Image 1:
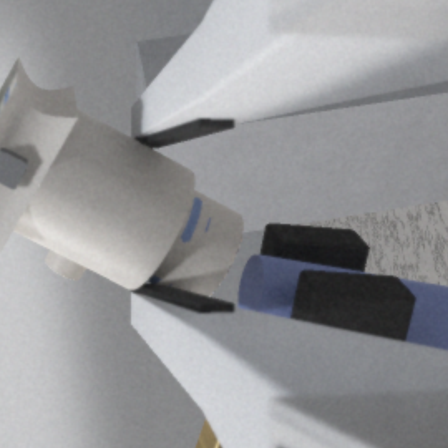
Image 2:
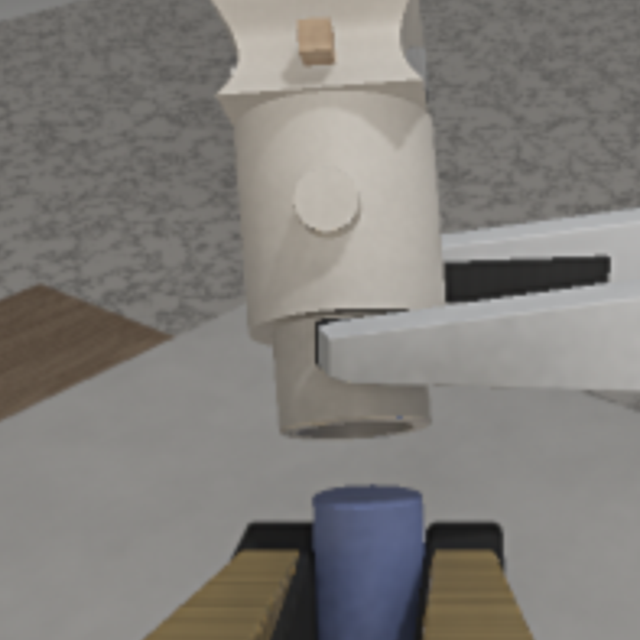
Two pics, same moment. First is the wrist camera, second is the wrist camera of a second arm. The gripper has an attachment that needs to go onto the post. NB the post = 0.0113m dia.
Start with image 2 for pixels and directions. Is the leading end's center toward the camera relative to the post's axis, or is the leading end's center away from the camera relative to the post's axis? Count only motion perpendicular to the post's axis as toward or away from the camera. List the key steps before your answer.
Image 2: leading end at [355, 430], post at [367, 496]
Image 1: leading end at [216, 259], post at [250, 289]
Let g be the gap along the axis, d the offset away from image 2's camera, and s the offset to the right in image 2
s ≈ -1.1 mm
In image 2 it looks 6.9 mm out along the axis: 0.98 g + 0.22 d = 6.9
In image 1 it looks -3.9 mm across the axis (down is positive): -0.96 d + 0.28 s = -3.9
Solving: g = 6.2 mm, d = 3.7 mm
So: Away
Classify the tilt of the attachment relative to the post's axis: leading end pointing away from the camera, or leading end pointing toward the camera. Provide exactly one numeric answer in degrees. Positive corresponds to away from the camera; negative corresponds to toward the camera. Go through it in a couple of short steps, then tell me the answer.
If it were straight, the attachment would be seen about 80° from end-on
It's seen about 97° from end-on
Its rear end leans 97 - 80 = 17° away from the camera, so its leading end points toward the camera
So: -17
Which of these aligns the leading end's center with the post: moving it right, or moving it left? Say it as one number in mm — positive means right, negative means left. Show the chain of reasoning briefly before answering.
Leading end at [355, 430], post at [367, 496]
Gap along the axis ≈ 6.2 mm
Pushed straight on, it lands at [357, 488]
Its miss has a component of 10.2 px left
Scale that way ≈ 9.69 px/mm
Offset = 10.2 / 9.69 = 1.1 mm
So: 1.1
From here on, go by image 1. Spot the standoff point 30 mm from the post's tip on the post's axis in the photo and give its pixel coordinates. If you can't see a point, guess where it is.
[63, 260]
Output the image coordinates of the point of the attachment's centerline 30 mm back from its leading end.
[46, 170]
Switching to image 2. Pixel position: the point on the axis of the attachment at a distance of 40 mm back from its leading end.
[327, 46]
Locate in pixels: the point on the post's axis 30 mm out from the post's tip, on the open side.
[360, 190]
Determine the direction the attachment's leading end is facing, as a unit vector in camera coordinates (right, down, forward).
[0.07, 1.00, -0.01]
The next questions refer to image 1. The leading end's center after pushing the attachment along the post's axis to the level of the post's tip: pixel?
[254, 265]
